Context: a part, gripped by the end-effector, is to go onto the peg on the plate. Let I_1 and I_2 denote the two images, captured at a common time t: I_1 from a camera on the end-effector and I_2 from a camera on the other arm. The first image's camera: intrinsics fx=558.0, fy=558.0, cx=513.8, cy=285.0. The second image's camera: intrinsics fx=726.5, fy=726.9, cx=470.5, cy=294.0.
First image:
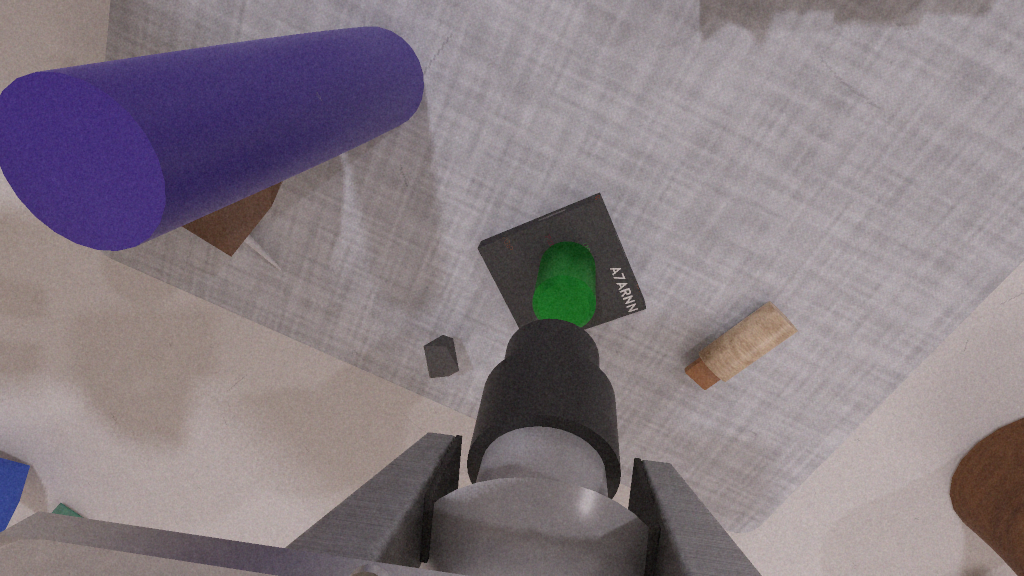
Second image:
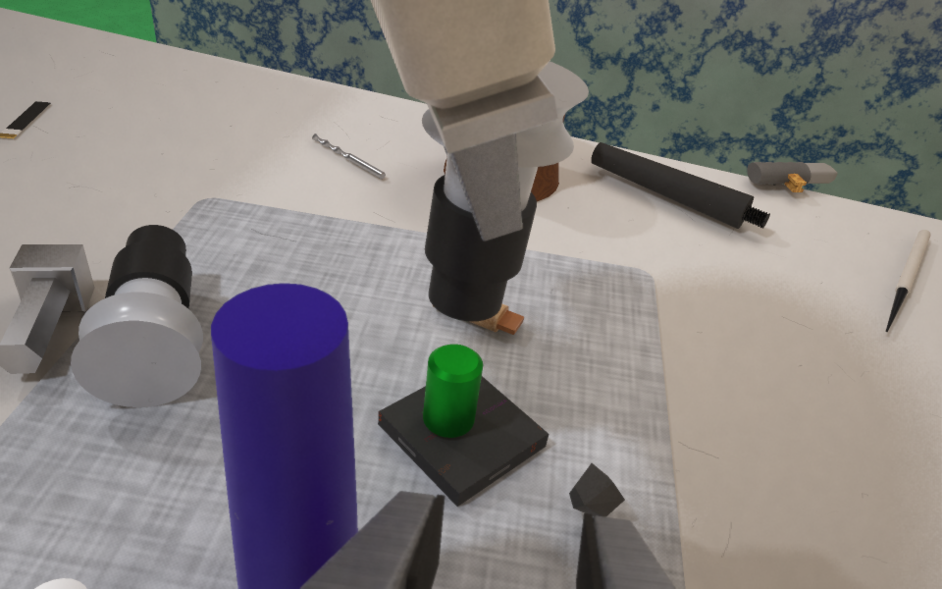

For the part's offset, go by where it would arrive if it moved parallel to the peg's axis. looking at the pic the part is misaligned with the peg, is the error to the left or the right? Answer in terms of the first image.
to the left
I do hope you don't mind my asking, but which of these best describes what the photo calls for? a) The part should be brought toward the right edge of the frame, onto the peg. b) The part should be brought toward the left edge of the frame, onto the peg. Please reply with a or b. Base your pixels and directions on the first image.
a
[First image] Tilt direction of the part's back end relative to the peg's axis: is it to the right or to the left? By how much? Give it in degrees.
1° right
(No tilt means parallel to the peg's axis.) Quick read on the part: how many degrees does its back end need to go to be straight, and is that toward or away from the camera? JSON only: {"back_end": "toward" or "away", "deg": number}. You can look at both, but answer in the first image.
{"back_end": "toward", "deg": 4}
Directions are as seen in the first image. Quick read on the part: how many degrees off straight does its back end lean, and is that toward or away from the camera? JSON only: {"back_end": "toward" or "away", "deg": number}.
{"back_end": "away", "deg": 4}
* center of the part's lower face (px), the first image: (552, 357)
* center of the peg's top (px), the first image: (563, 307)
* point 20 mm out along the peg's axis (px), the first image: (560, 339)
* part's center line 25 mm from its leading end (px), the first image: (546, 423)
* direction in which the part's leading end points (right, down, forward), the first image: [0.11, -0.49, 0.86]
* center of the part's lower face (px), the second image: (465, 298)
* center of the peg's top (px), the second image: (456, 359)
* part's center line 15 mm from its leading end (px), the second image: (472, 261)
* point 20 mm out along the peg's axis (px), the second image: (461, 316)
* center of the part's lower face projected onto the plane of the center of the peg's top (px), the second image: (456, 362)
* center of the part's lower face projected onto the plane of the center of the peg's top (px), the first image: (558, 306)
